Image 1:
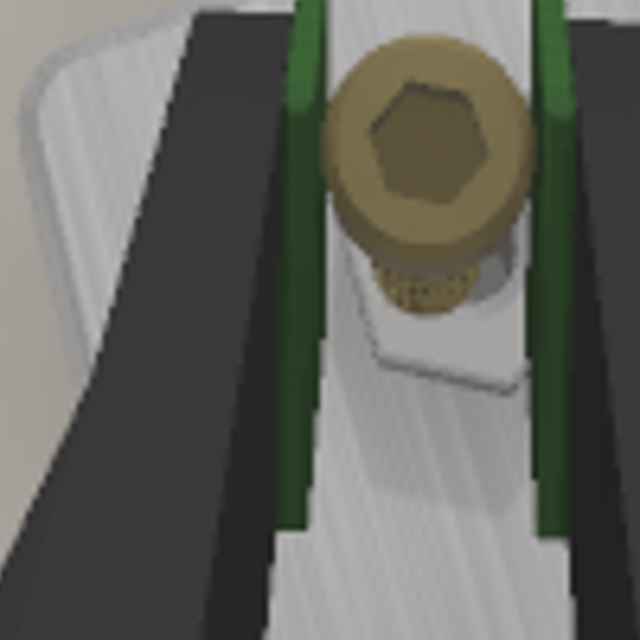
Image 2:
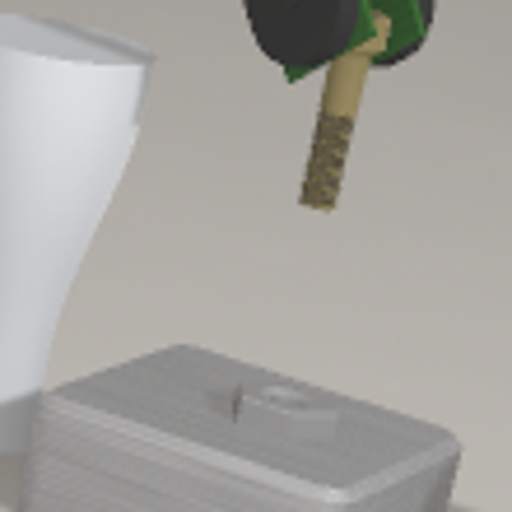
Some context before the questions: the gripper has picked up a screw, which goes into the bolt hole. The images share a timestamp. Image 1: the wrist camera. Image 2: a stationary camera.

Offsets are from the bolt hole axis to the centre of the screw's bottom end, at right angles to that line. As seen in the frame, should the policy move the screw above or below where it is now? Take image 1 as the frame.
Above
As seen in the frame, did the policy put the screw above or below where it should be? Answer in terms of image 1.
Below
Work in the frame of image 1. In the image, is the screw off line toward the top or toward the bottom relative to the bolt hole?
Toward the bottom
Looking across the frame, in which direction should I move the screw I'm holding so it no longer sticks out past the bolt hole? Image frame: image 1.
To the right.
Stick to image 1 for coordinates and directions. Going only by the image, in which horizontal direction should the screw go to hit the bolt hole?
Rightward
